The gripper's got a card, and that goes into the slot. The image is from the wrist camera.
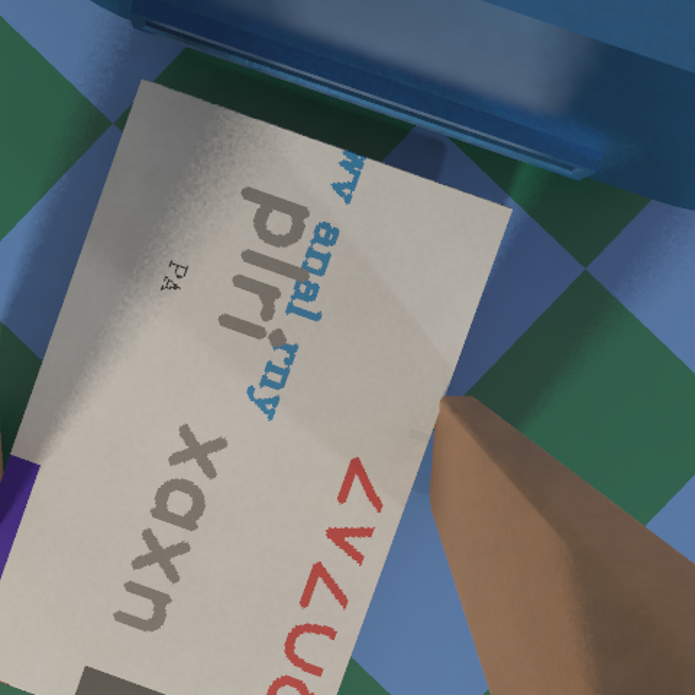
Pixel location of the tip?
[326, 143]

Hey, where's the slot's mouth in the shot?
[358, 98]

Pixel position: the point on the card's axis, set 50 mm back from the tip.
[205, 483]

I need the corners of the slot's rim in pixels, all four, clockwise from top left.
[142, 20], [578, 169], [570, 173], [144, 28]

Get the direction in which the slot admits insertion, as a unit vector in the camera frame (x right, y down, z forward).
[0.32, -0.95, -0.01]

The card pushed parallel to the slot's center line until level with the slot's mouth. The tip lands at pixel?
[334, 120]

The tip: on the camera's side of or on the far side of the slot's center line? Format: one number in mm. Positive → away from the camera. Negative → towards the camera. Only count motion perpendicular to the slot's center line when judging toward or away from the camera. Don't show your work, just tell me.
14.3

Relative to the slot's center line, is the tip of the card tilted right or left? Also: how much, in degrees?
right, 1°

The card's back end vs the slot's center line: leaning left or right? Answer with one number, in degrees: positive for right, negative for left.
-1

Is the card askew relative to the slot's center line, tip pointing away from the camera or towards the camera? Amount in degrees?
towards, 1°

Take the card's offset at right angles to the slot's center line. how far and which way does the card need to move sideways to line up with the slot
2.1 mm right
